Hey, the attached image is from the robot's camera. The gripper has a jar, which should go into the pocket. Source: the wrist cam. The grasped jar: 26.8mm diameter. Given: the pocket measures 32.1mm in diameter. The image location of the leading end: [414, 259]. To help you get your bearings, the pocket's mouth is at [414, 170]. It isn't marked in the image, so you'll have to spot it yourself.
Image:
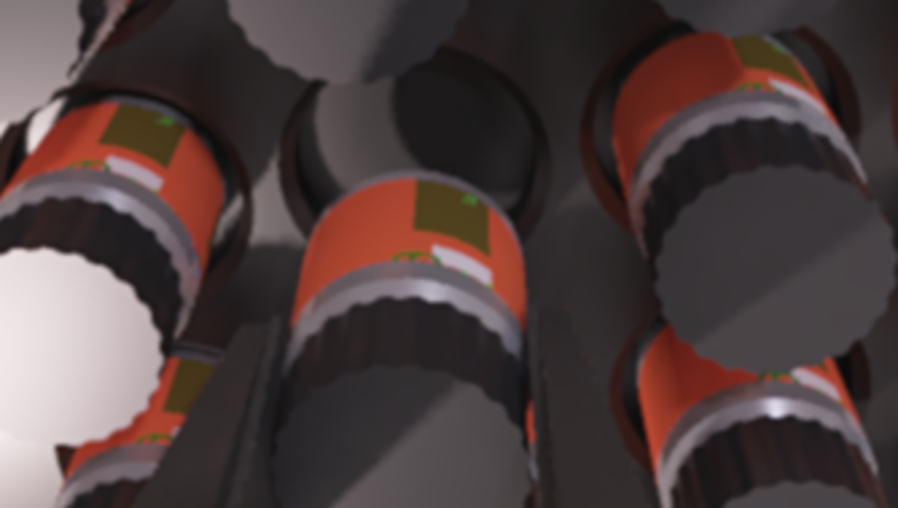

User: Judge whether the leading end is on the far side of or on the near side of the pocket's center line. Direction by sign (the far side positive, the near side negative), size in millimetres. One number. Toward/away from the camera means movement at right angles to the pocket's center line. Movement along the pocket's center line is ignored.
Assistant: +6.8
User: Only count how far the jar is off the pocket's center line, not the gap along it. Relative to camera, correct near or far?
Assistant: Near
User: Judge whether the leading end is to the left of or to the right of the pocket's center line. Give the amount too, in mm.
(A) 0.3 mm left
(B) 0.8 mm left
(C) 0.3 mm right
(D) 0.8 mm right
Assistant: D
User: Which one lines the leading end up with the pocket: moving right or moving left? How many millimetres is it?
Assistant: 0.8 mm left
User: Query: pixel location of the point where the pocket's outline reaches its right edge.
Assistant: [536, 179]
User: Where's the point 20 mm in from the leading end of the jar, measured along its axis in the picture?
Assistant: [408, 352]
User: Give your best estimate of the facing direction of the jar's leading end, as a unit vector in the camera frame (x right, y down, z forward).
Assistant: [0.03, -0.33, 0.94]
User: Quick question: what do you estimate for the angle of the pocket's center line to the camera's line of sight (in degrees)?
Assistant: 27
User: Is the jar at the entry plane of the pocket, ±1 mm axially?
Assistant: No
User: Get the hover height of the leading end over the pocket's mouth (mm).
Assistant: 10.7
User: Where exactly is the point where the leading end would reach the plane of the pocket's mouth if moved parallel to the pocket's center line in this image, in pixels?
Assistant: [417, 217]
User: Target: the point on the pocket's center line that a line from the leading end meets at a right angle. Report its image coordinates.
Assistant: [411, 210]
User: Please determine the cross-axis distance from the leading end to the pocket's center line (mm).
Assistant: 6.9
